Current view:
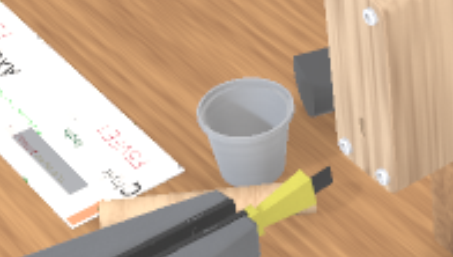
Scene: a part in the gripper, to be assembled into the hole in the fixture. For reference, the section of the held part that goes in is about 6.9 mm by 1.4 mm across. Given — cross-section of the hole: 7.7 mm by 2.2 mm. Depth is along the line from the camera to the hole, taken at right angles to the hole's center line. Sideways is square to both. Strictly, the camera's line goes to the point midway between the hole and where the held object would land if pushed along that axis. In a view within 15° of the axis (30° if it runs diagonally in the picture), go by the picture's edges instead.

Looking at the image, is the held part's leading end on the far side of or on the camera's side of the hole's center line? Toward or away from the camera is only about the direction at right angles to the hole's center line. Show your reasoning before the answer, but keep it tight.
Tip at x=330, y=172, hole at x=361, y=127
Gap along the axis ≈ 12.1 mm
Pushed straight in, it lands at x=363, y=155
Its miss has a component of 11.3 px away from the camera
Scale that way ≈ 1.48 px/mm
Offset = 11.3 / 1.48 = 7.6 mm
=> Far side
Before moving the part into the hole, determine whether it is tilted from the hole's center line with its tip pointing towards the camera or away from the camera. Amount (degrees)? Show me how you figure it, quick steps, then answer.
If it were straight, the part would be seen about 66° from end-on
It's seen about 72° from end-on
Its tail end leans 72 - 66 = 6° away from the camera, so its tip points towards the camera
=> Towards, 6 deg
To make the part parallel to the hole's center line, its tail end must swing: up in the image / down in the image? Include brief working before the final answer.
Tip at x=330, y=172
20 mm back along its center line: x=274, y=208
If it were straight, that would be at x=274, y=202
The difference has a component of 5.0 px down in the image
At about 3.53 px/mm, that's 5.0 / 3.53 = 1.4 mm
Its tail end leans asin(1.4 / 20) = 4° that way, so its tip points up in the image
=> Up
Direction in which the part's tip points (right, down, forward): [0.82, -0.45, 0.36]
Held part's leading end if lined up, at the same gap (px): x=328, y=144
